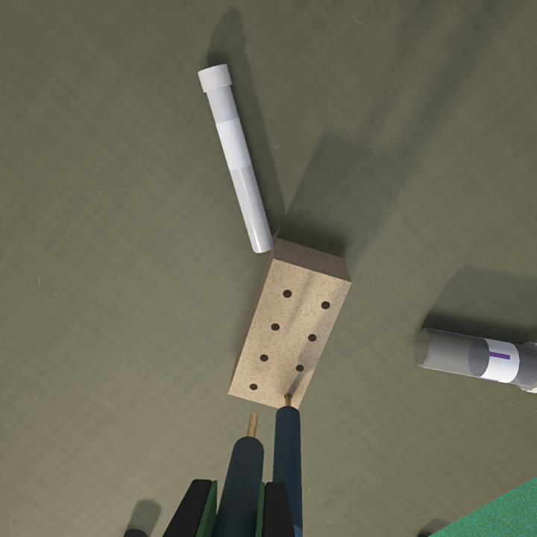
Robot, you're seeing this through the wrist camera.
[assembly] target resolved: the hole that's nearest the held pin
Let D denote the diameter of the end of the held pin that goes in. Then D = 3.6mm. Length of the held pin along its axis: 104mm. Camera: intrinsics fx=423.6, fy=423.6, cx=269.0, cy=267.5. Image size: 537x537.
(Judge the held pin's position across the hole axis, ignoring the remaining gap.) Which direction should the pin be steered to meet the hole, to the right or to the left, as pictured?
It should be steered to the left.
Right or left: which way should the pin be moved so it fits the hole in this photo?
left
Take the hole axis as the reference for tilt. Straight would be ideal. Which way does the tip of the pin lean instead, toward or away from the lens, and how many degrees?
Away from the lens, 22°
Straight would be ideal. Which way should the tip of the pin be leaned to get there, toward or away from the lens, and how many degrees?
Toward the lens, 22°
